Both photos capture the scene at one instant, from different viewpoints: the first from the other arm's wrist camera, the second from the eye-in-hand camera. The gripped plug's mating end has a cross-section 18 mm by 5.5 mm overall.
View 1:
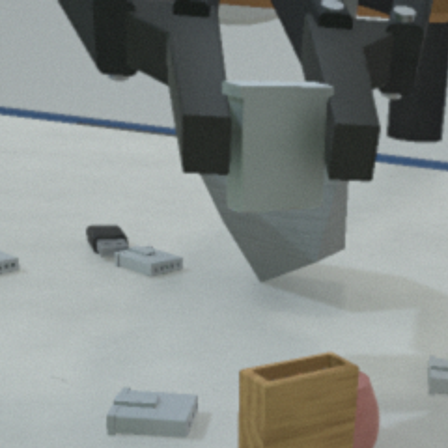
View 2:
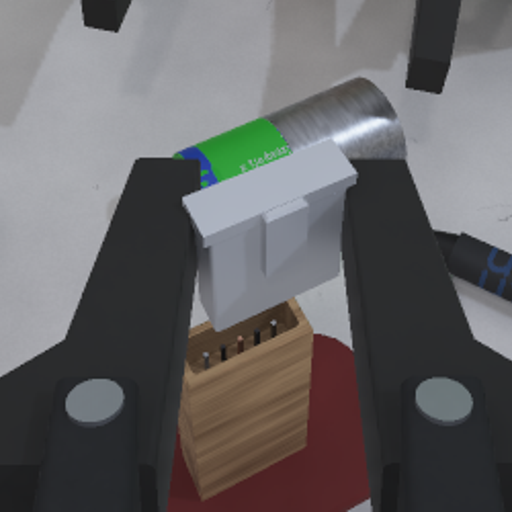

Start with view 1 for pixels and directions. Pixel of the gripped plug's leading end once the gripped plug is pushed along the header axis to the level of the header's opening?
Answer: (270, 349)

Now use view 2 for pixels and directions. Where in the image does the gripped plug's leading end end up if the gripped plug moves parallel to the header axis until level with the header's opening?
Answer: (270, 389)

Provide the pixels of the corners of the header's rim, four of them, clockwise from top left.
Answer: (178, 342), (283, 294), (300, 324), (193, 375)

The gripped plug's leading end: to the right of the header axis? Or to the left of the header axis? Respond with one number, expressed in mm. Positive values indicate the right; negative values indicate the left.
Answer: 4.5

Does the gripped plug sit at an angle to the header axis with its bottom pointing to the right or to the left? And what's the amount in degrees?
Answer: 0°

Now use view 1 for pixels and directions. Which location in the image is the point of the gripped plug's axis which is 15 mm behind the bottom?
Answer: (278, 122)

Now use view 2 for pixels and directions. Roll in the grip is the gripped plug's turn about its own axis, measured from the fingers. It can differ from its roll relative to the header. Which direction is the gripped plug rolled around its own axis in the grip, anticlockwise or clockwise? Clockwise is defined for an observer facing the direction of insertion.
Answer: Anticlockwise

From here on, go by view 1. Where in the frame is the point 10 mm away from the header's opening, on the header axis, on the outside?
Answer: (303, 317)

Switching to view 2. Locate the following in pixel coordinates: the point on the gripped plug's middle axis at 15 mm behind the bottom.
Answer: (270, 218)

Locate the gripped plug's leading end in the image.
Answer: (270, 287)

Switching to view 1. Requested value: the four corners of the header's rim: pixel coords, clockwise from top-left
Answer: (250, 370), (330, 354), (348, 364), (268, 381)

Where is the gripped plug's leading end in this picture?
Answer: (275, 207)

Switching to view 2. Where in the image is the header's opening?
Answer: (240, 333)

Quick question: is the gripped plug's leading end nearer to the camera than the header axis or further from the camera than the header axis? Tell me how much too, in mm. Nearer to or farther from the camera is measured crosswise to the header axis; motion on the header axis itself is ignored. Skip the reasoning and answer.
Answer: 9.4 mm nearer

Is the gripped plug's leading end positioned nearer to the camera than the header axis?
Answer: Yes

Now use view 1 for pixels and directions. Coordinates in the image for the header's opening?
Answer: (300, 367)

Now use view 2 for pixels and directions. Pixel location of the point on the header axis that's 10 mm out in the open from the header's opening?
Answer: (238, 299)
